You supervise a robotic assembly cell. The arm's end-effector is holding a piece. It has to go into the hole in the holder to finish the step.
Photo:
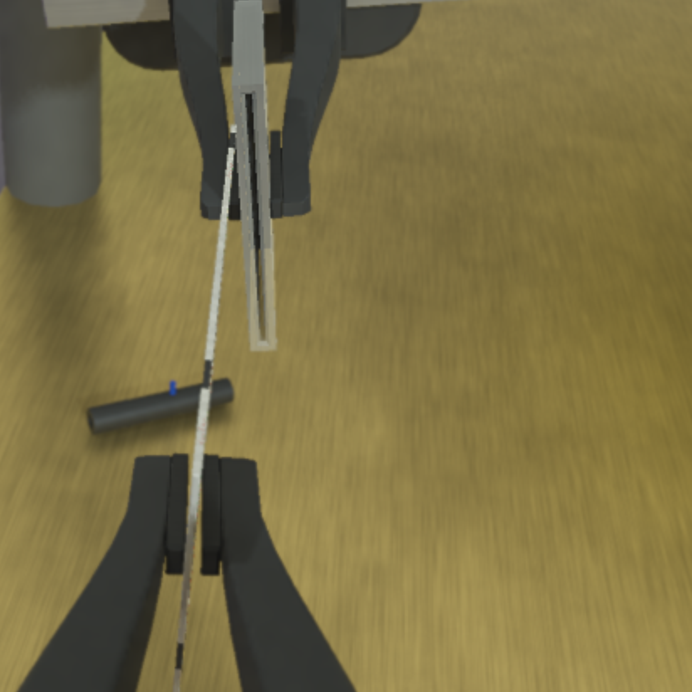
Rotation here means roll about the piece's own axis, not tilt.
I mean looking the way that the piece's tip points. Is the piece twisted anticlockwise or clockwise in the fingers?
clockwise
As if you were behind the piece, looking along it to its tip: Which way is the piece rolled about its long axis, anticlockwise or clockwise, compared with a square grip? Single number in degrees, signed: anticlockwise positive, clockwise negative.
-3
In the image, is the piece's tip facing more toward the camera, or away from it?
away
